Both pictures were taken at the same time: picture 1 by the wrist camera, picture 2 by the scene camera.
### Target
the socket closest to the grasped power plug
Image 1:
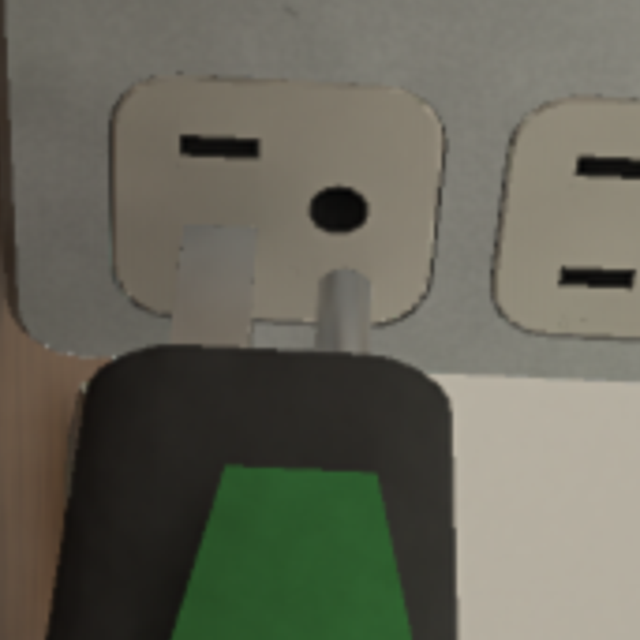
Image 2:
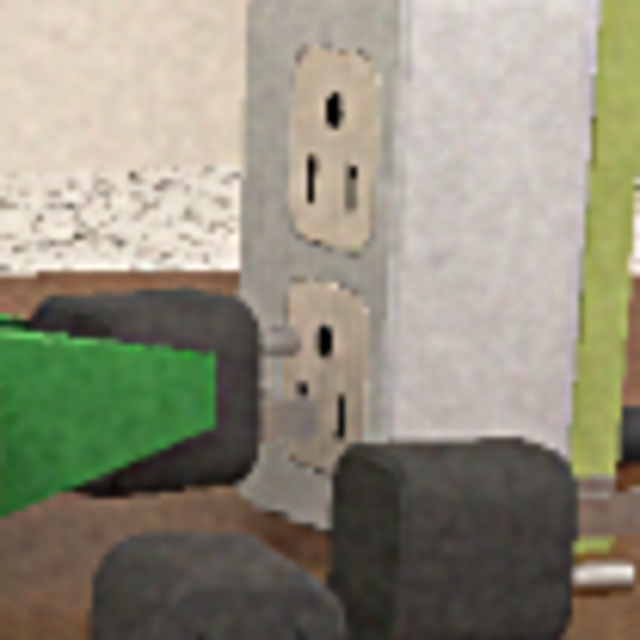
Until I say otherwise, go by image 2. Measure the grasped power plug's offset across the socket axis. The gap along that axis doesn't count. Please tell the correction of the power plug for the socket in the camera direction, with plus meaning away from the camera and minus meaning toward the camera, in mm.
+2.4 mm
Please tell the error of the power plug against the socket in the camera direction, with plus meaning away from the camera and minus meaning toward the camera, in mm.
-2.4 mm
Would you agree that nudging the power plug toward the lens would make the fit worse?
Yes
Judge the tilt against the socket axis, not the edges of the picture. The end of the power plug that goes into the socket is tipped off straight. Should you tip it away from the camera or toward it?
toward
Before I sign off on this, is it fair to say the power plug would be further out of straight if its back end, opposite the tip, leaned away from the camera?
No
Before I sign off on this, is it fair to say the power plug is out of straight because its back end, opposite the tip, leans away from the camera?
No
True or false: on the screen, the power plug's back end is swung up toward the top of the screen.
False
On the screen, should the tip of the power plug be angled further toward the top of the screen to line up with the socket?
No
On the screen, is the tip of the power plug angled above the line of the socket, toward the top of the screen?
Yes
